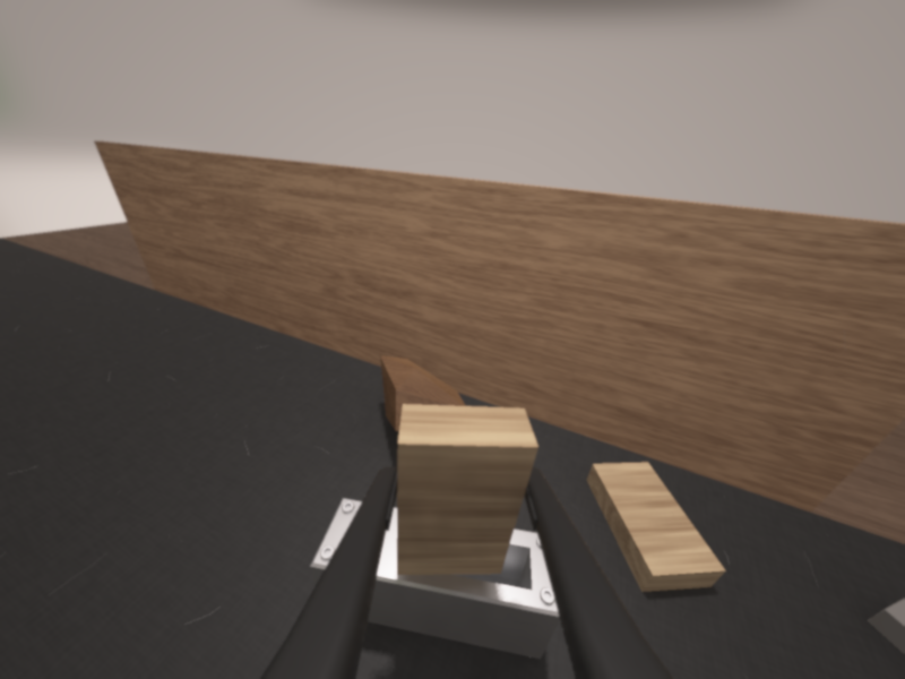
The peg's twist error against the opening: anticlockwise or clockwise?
The twist error is anticlockwise.
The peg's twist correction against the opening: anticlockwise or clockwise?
The twist correction is clockwise.
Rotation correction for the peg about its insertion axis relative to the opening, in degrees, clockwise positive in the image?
+11
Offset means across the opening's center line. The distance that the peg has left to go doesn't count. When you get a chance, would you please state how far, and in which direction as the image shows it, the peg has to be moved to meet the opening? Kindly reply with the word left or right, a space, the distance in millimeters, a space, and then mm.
right 15.6 mm
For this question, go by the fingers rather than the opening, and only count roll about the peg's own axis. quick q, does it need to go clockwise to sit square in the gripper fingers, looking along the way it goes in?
yes
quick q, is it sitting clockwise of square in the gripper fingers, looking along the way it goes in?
no
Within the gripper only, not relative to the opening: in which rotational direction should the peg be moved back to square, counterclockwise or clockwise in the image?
Clockwise
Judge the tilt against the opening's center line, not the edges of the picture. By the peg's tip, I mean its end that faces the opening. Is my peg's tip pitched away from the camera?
No.
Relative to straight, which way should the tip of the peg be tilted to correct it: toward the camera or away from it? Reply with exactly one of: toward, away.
away
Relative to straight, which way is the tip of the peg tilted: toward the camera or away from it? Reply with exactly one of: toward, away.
toward
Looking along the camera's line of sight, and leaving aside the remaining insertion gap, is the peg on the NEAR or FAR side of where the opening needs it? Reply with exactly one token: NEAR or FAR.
NEAR
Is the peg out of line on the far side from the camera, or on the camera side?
On the camera side, 7.5 mm.
